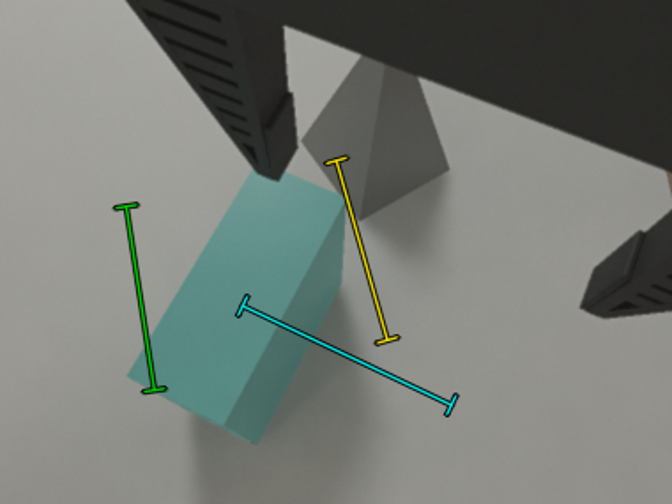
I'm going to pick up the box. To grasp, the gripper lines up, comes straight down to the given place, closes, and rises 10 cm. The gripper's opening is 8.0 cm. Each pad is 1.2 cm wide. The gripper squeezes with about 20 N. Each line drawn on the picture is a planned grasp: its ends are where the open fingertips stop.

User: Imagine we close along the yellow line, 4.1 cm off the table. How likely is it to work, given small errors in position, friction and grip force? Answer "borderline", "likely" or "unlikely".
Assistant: unlikely
